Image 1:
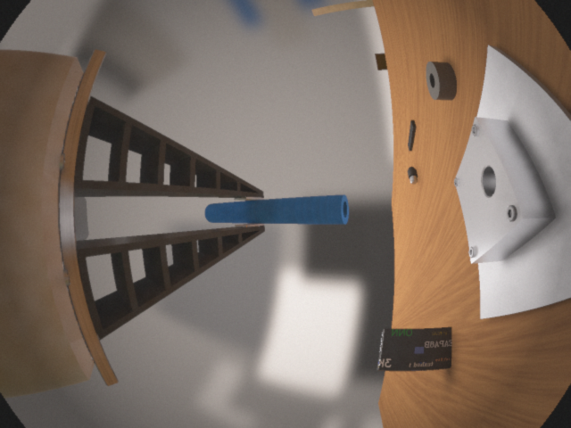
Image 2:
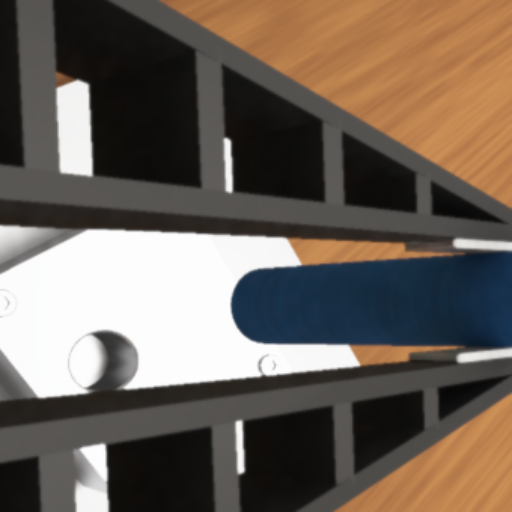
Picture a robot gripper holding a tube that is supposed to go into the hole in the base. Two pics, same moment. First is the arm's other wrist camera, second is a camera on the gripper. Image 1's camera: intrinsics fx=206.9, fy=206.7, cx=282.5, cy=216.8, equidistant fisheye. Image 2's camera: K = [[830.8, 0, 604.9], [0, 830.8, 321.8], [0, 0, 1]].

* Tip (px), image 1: (345, 209)
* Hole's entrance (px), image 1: (488, 181)
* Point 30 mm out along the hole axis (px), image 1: (440, 181)
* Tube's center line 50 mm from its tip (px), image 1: (266, 211)
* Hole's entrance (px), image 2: (104, 361)
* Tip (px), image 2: (264, 306)
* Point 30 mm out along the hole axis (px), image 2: (153, 364)
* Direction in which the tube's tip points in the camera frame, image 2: [-0.85, 0.01, 0.53]
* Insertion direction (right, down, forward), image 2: [-0.77, 0.01, 0.64]
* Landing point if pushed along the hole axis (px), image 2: (107, 312)
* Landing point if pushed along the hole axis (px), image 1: (488, 206)
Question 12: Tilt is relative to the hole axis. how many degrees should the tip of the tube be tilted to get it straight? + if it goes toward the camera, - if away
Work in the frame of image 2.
-7°
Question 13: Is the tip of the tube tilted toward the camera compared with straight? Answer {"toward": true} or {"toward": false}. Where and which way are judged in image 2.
{"toward": true}
